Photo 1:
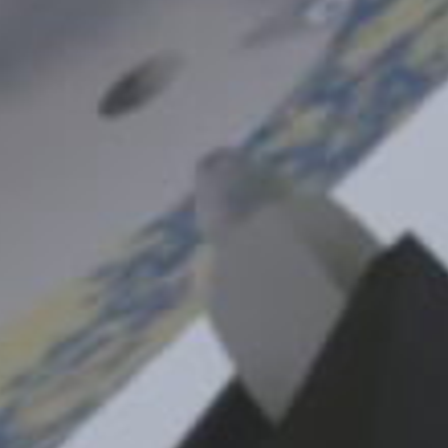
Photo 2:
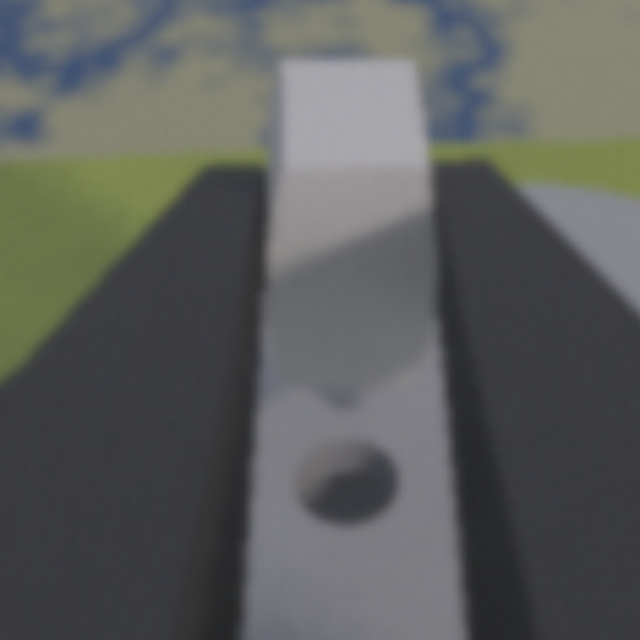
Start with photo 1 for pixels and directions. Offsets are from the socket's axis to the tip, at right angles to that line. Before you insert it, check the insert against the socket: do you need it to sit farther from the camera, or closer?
Closer

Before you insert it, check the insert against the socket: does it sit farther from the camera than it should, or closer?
Farther

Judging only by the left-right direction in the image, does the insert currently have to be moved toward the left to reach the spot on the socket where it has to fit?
Yes

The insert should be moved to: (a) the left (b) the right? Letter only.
a
